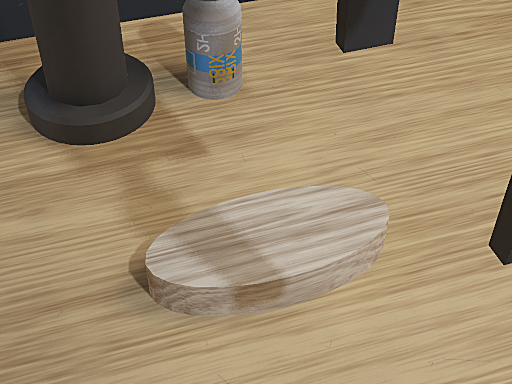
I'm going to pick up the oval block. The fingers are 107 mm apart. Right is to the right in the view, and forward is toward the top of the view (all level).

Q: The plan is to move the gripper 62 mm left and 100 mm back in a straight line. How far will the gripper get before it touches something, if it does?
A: All the way
